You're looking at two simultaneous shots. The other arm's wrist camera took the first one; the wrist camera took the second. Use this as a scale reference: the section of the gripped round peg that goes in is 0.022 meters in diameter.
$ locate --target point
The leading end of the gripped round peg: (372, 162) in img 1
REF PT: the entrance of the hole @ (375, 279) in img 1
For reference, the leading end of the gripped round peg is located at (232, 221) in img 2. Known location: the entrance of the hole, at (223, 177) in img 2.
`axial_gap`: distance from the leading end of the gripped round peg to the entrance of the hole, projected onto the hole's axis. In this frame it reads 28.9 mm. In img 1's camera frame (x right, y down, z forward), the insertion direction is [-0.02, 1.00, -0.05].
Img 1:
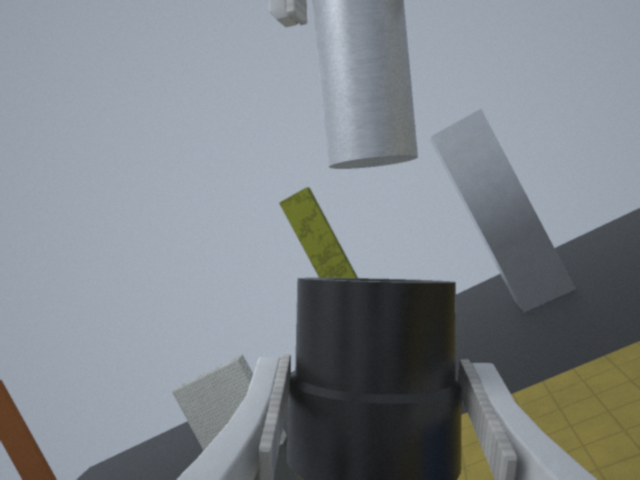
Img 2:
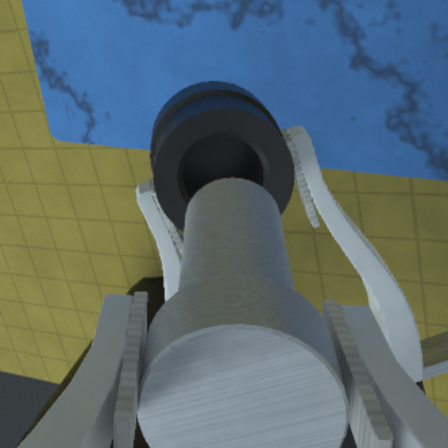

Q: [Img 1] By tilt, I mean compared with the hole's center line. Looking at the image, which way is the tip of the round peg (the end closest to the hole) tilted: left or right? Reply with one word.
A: right
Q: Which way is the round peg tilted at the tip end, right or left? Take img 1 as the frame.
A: Right
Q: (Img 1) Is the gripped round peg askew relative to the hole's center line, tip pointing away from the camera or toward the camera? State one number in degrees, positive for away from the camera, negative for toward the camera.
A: 6
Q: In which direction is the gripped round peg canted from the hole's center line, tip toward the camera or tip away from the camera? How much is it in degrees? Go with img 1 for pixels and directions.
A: 6° away
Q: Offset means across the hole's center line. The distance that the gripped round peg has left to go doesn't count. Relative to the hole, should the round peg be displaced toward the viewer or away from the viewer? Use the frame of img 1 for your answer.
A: Away from the viewer
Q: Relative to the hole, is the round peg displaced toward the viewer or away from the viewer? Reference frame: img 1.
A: Toward the viewer
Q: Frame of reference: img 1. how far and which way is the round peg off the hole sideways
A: 1.0 mm left
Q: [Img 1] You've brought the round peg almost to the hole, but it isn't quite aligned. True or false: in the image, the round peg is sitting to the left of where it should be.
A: True
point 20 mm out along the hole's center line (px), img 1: (376, 199)
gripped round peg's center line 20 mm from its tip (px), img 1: (365, 81)
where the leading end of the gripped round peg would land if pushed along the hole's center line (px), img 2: (222, 185)
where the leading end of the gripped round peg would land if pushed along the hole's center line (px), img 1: (371, 279)
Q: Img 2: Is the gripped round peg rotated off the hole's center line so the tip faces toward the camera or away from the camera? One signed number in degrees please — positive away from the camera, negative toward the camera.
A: -6
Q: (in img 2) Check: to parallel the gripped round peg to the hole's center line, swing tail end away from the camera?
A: no
